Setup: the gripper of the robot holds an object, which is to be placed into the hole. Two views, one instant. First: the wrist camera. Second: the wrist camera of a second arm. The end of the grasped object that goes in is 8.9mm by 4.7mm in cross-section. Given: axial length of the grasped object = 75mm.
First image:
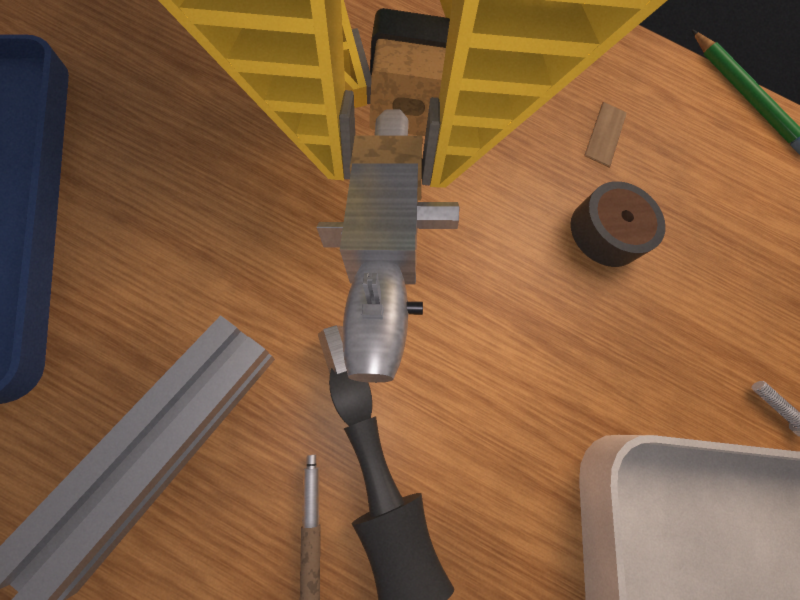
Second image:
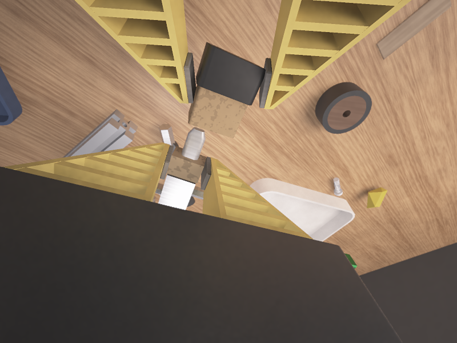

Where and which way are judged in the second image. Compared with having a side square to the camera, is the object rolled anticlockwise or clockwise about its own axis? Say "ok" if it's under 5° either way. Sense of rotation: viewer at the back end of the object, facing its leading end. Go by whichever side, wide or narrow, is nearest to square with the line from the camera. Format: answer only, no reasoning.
ok
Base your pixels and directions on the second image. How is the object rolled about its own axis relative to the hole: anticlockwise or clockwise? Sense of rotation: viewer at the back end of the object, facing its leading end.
Anticlockwise
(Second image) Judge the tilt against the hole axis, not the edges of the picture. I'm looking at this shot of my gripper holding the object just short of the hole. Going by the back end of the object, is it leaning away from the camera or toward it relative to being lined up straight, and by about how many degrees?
Away from the camera, 2.3°
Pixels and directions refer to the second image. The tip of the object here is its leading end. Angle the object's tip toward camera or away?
away
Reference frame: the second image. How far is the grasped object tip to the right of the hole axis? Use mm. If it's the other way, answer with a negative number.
-4.2
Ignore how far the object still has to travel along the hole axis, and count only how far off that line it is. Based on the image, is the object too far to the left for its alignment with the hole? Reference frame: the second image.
Yes
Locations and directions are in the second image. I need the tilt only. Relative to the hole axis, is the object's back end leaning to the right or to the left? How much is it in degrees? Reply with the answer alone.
Left, 0.4°
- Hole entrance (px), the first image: [408, 106]
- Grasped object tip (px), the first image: [392, 114]
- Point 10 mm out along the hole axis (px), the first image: [407, 129]
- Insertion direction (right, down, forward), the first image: [0.04, -0.86, 0.51]
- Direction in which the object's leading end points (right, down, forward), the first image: [0.05, -0.88, 0.47]
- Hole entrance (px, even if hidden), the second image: [210, 124]
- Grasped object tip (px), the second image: [199, 129]
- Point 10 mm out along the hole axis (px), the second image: [203, 142]
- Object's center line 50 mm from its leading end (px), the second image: [173, 203]
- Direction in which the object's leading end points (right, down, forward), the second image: [0.38, -0.78, -0.49]
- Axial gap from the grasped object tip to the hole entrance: 4.2 mm
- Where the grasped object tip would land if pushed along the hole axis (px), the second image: [201, 121]
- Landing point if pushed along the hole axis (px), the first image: [393, 105]
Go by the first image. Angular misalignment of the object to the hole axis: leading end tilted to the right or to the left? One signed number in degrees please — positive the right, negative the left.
0.1
